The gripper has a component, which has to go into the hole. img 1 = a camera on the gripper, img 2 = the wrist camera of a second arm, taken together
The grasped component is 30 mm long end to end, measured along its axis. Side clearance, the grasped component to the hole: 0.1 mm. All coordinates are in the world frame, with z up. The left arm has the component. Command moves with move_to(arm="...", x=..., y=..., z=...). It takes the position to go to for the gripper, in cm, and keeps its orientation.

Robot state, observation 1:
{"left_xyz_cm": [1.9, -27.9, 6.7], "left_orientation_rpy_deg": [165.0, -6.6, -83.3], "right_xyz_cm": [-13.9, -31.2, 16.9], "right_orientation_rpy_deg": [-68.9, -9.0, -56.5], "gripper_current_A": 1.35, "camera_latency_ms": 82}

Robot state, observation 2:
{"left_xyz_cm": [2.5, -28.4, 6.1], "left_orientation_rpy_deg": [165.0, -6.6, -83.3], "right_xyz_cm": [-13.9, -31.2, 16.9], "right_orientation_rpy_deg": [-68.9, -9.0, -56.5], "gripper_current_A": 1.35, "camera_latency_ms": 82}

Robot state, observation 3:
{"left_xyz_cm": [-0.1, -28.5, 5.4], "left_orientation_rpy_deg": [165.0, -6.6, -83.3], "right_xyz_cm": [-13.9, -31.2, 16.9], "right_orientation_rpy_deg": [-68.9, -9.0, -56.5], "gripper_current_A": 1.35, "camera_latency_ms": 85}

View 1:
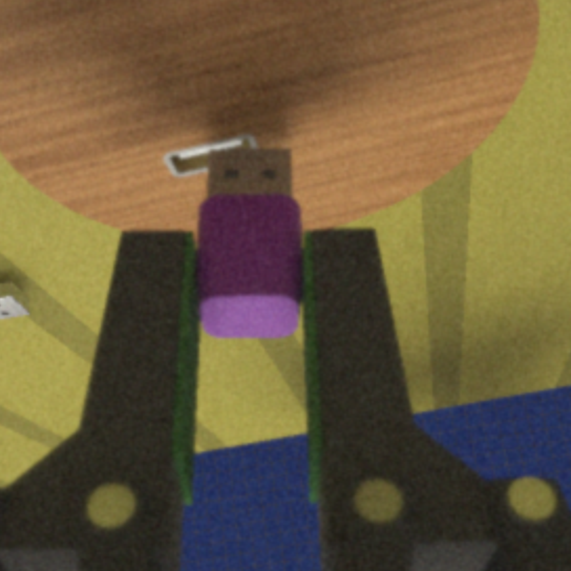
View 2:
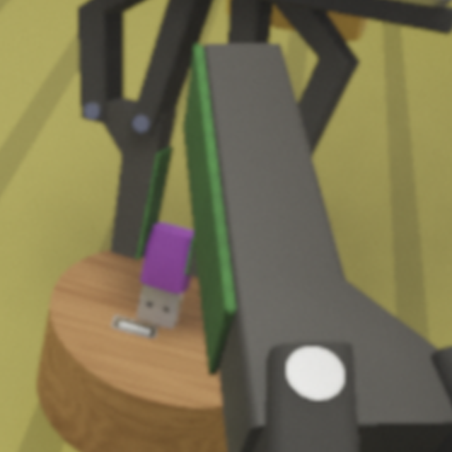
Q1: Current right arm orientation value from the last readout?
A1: [-68.9, -9.0, -56.5]

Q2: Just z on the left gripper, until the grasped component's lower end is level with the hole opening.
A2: move_to(arm="left", x=-0.1, y=-28.5, z=5.1)

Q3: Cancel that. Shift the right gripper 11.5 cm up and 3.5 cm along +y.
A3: move_to(arm="right", x=-13.9, y=-27.7, z=28.4)
